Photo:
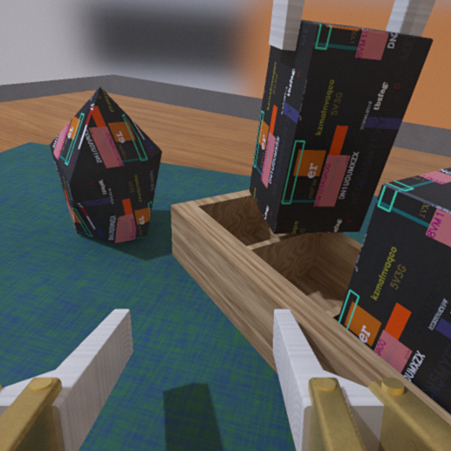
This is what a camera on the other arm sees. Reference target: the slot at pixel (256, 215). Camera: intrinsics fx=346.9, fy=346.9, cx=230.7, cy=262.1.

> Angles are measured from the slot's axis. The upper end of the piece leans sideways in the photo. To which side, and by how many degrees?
Right, 3°
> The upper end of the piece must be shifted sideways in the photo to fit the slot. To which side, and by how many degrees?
Left, 3°
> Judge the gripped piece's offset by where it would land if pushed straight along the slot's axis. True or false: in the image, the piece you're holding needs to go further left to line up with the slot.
True
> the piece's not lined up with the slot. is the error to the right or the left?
to the right
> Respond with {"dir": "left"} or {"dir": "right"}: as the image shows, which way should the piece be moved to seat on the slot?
{"dir": "left"}
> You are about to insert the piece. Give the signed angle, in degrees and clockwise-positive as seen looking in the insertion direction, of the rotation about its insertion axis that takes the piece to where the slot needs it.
-20°
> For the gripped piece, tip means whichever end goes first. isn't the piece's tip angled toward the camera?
no
